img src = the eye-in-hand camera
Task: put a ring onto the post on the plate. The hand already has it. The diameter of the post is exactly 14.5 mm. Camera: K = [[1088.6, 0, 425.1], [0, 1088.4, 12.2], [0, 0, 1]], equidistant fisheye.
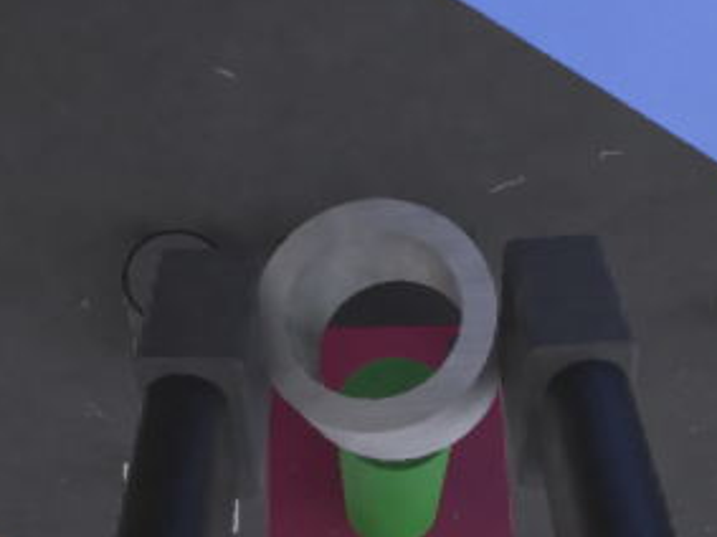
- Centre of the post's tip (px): [395, 413]
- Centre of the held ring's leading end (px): [396, 354]
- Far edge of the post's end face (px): [398, 357]
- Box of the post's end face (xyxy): [335, 357, 456, 470]
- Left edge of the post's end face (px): [335, 409]
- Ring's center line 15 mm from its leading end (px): [375, 317]
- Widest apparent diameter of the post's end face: 122 px
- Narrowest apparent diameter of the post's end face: 112 px
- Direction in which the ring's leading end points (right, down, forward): [0.11, 0.54, 0.84]
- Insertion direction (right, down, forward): [-0.04, 0.63, 0.78]
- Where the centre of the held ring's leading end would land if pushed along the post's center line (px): [394, 378]
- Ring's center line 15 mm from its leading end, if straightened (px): [398, 302]
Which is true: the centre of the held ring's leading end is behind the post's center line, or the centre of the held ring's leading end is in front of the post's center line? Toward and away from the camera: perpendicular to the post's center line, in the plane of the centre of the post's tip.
Behind
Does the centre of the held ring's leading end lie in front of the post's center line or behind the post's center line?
Behind
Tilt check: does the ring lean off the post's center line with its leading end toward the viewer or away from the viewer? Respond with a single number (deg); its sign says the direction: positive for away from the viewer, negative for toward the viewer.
6
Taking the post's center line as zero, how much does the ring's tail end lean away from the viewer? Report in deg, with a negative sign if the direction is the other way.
-6
